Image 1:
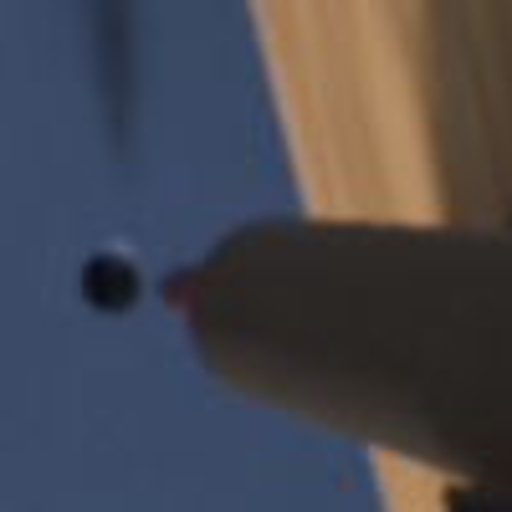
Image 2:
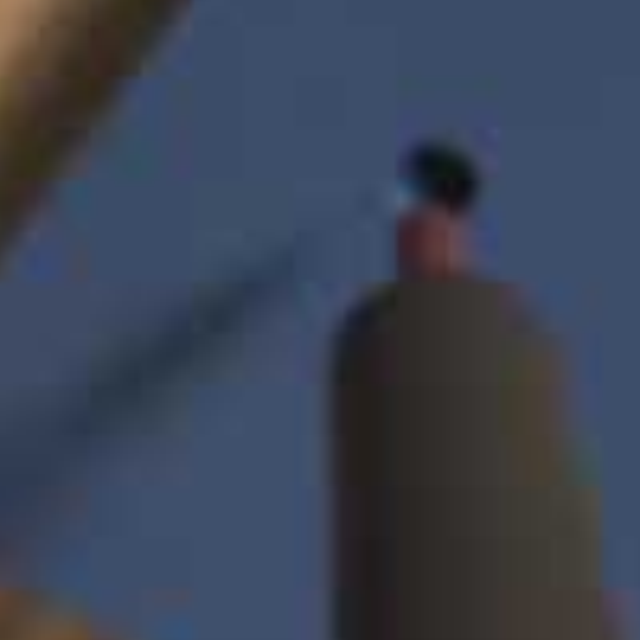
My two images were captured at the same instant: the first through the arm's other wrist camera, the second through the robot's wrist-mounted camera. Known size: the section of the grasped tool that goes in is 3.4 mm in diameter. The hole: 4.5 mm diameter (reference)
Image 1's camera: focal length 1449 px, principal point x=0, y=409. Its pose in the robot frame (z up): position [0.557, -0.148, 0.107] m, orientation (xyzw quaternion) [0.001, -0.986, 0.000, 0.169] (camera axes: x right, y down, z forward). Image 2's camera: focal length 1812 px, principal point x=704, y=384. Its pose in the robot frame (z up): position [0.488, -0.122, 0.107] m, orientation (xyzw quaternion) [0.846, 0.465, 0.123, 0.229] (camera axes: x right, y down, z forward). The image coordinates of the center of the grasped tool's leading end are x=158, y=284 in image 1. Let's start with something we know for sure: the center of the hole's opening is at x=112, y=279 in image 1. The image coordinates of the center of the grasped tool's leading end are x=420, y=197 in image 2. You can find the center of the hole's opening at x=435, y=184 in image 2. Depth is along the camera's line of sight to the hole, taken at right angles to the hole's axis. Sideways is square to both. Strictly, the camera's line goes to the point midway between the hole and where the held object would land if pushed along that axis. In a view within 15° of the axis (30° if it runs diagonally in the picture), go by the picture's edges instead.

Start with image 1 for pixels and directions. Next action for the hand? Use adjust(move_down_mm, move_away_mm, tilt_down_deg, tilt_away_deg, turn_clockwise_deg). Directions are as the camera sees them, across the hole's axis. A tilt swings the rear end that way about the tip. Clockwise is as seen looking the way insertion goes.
adjust(-1.0, -1.0, -8, 8, 0)
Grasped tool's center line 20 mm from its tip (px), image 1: x=280, y=310
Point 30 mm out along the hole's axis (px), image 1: x=349, y=229
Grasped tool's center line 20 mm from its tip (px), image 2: x=443, y=380
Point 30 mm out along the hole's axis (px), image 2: x=342, y=470
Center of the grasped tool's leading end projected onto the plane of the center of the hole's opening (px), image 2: x=433, y=161
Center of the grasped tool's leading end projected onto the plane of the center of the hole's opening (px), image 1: x=128, y=290
